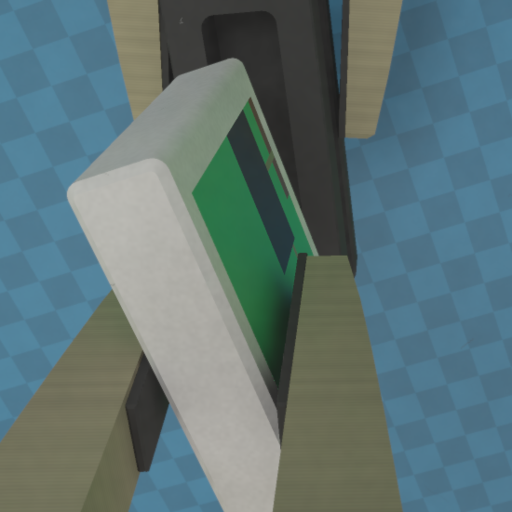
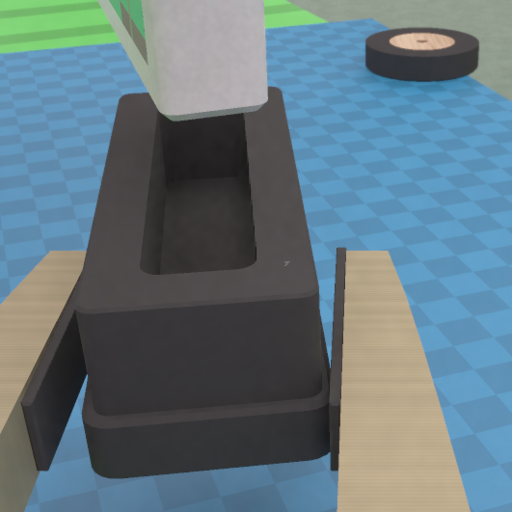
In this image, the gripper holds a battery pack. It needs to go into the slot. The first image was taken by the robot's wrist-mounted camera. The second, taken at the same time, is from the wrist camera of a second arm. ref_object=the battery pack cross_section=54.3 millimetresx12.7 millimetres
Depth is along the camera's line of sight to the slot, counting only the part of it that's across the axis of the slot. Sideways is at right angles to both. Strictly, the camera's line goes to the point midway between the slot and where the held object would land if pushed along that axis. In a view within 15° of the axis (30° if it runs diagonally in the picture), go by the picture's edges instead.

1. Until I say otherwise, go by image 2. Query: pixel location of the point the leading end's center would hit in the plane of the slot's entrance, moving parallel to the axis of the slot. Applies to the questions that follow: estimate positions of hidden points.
[182, 161]

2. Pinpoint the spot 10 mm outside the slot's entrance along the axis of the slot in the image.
[193, 106]

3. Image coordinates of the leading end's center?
[170, 49]

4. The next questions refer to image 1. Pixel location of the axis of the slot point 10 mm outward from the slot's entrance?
[252, 174]

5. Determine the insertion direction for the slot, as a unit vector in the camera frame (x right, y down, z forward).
[-0.01, -0.41, 0.91]

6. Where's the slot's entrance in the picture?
[258, 157]

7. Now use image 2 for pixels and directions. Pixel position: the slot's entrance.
[199, 173]

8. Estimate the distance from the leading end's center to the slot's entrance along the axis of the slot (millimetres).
16.7

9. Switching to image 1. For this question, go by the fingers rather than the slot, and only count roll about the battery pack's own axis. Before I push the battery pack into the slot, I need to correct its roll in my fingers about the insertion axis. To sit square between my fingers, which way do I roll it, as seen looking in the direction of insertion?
Clockwise

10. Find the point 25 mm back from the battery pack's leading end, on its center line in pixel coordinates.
[243, 264]

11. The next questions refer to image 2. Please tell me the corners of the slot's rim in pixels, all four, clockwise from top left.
[158, 105], [242, 100], [258, 267], [138, 276]

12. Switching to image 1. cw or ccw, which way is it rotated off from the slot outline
ccw

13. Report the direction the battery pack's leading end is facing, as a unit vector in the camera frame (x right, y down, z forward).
[0.01, -0.41, 0.91]

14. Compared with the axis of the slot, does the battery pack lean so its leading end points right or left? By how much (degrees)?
0.8° right

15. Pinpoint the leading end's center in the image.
[264, 208]

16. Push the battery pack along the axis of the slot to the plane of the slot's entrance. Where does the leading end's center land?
[274, 178]

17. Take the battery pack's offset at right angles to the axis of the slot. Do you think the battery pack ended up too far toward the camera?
No

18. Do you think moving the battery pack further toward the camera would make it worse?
No

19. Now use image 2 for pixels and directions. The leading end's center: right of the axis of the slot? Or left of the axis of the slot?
Left

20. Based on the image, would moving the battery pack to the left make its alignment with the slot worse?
Yes
